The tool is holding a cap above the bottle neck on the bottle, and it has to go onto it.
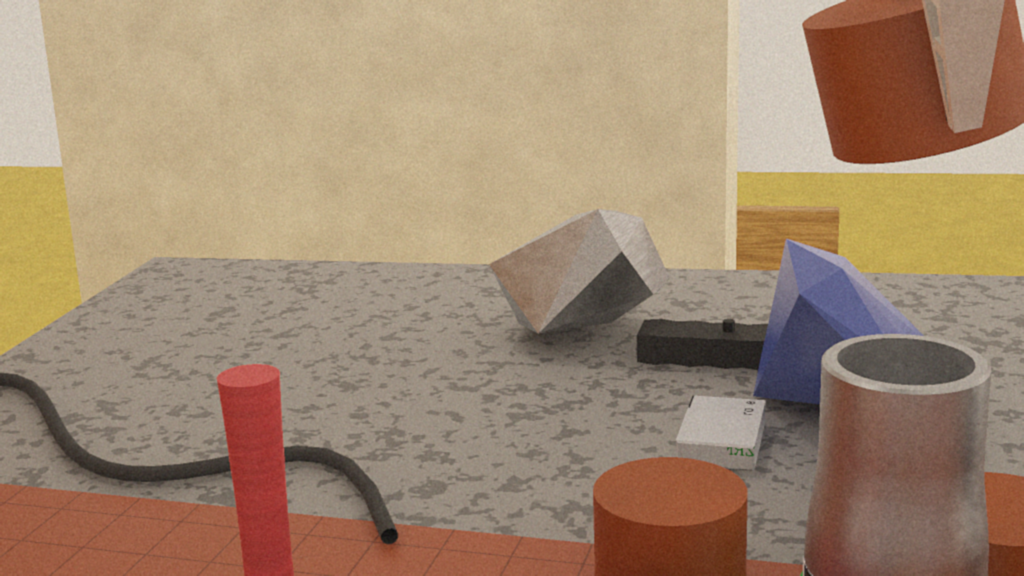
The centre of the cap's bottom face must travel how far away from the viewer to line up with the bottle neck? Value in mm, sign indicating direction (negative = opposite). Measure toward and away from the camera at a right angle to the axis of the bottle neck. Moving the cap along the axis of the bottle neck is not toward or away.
-2.6
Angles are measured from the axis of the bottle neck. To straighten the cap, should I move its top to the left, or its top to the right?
Top to the right
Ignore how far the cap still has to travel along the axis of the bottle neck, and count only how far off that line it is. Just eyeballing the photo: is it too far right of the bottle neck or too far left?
It's too far right.
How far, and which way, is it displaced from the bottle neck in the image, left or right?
2.6 mm right
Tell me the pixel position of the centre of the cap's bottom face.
(931, 130)
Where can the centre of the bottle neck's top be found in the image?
(905, 360)
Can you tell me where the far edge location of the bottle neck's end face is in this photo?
(907, 334)
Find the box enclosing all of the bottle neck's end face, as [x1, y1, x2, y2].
[825, 334, 987, 389]
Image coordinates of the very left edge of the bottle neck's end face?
(825, 355)
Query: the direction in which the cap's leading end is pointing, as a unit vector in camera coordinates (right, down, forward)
[0.29, 0.92, 0.27]
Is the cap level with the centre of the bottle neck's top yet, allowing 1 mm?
no
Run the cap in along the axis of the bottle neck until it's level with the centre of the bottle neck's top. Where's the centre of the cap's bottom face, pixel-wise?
(918, 357)
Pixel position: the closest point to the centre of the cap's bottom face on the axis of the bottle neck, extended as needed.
(918, 132)
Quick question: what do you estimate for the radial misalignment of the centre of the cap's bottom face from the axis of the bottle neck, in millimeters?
3.7
